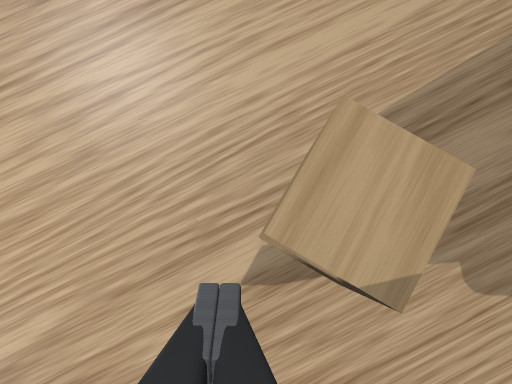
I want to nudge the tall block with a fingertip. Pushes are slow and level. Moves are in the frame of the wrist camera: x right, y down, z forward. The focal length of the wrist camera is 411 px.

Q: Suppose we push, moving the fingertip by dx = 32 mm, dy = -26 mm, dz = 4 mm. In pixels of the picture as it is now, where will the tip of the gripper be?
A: [313, 218]

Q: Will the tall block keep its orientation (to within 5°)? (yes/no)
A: no

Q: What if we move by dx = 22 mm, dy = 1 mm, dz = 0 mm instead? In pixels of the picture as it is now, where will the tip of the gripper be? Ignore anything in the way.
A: [286, 298]
